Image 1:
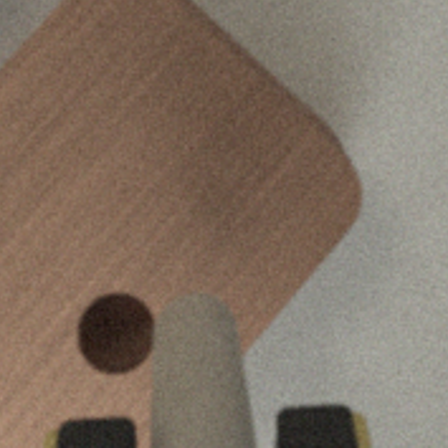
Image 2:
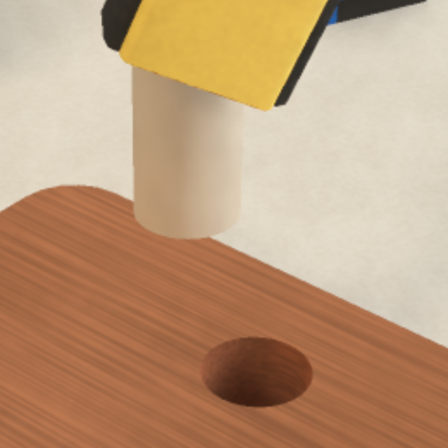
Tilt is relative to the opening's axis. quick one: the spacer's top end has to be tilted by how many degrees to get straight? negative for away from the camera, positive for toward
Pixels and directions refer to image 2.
+2°

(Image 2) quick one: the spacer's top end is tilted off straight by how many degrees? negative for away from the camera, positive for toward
-2°

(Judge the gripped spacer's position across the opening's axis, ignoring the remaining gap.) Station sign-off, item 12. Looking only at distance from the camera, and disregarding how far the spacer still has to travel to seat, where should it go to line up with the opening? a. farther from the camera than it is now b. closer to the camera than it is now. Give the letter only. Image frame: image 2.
b

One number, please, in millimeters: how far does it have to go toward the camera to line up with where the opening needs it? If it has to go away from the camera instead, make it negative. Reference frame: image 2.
+10 mm

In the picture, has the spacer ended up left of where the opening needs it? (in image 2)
Yes

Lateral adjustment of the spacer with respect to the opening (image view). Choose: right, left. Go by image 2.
Right
